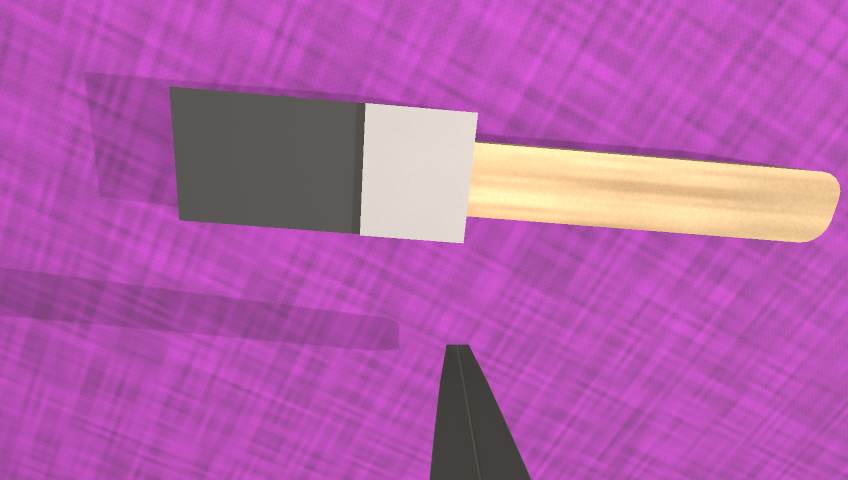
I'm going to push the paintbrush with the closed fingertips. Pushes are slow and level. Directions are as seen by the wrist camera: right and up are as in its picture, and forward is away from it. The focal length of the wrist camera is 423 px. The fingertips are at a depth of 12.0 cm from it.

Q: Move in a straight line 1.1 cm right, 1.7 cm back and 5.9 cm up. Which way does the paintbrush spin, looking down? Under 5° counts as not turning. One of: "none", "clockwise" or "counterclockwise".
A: counterclockwise

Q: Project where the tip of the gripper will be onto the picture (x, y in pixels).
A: [508, 134]

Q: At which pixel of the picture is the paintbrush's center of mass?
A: [471, 177]

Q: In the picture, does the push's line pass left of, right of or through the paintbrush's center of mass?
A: Right of it

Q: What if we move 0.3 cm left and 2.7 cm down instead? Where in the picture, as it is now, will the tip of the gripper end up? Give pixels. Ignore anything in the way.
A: [447, 454]
